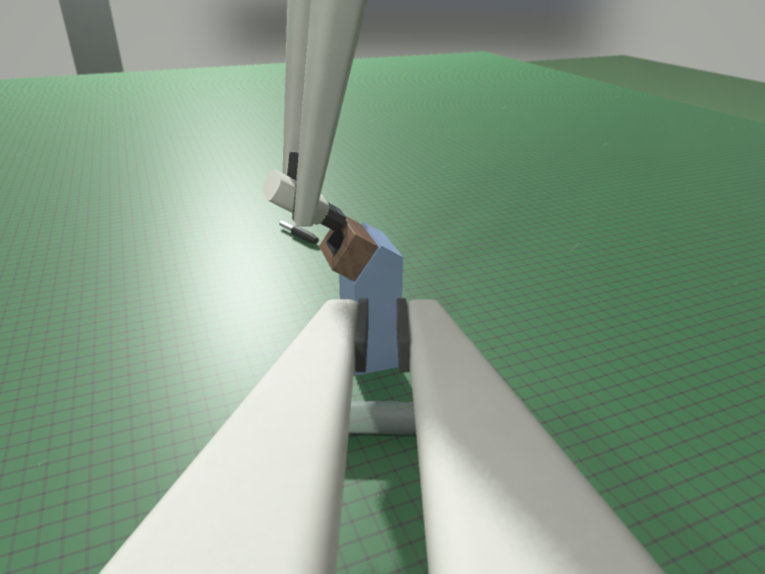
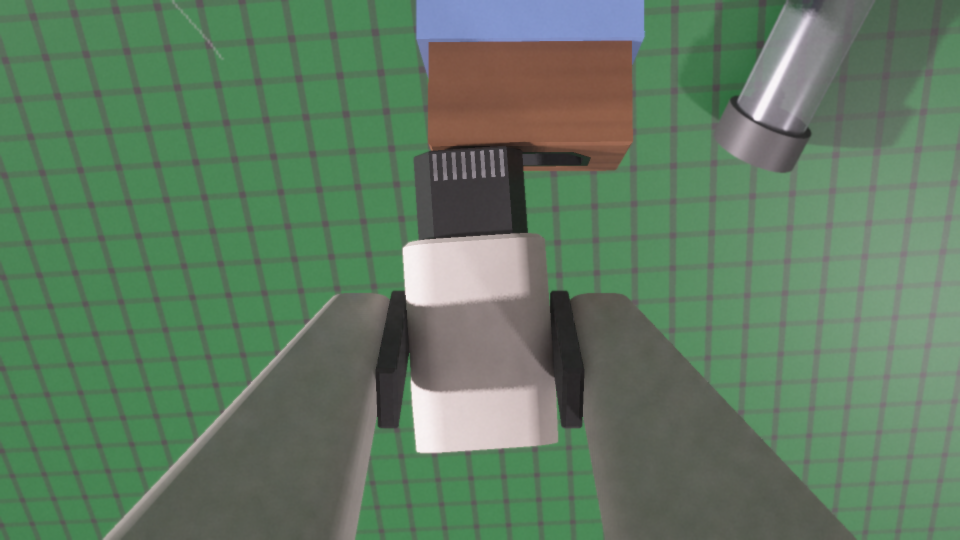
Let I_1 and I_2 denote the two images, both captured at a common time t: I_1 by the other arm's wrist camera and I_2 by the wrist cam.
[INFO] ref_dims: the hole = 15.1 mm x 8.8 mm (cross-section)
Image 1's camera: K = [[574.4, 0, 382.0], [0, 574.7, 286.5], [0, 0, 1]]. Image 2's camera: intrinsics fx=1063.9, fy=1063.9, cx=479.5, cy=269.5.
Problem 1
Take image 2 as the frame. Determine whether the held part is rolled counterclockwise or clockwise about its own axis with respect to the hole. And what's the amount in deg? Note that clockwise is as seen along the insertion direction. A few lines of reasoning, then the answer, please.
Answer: Across its tip, its midline runs from (413, 157) to (521, 150)
Matched to the hole, that would run from (413, 157) to (521, 149)
So it's rolled about 2° clockwise
Answer: Clockwise, 2 deg
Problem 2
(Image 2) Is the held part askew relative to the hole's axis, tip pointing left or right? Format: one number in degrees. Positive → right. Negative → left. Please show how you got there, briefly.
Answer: Tip at (467, 153)
30 mm back along its center line: (483, 380)
If it were straight, that would be at (467, 381)
The difference has a component of 15.5 px right
At about 7.67 px/mm, that's 15.5 / 7.67 = 2.0 mm
Its rear end leans asin(2.0 / 30) = 4° that way, so its tip points left
Answer: -4
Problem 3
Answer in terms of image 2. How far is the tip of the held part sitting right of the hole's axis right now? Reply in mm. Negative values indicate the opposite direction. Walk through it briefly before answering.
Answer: Tip at (467, 153), hole at (528, 159)
Gap along the axis ≈ 0.6 mm
Pushed straight in, it lands at (467, 149)
Its miss has a component of 61.0 px left
Scale that way ≈ 7.35 px/mm
Offset = 61.0 / 7.35 = 8.3 mm
Answer: -8.3
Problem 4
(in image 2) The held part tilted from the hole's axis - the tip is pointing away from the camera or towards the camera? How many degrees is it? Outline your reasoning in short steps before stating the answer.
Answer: If it were straight, the held part would be seen about 79° from end-on
It's seen about 79° from end-on
Its rear end leans 79 - 79 = 0°
Answer: 0 deg
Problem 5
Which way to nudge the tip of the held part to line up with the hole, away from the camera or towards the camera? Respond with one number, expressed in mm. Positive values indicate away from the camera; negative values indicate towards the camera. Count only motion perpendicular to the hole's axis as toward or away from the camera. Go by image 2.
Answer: 7.7
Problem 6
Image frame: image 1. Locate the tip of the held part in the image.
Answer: (339, 220)
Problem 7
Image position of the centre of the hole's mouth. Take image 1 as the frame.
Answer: (335, 240)
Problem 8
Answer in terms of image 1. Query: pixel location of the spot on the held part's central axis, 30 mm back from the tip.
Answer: (286, 192)
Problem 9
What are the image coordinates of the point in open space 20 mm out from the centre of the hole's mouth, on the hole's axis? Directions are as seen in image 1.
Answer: (300, 222)
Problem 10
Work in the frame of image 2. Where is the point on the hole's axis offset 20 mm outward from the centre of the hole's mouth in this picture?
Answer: (529, 302)
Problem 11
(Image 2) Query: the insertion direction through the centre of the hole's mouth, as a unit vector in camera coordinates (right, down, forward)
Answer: [0.00, -1.00, 0.08]
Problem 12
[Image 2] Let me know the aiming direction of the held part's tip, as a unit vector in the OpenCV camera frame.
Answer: [-0.07, -0.99, 0.08]
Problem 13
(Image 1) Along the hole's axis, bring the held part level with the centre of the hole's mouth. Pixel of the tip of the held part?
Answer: (340, 220)
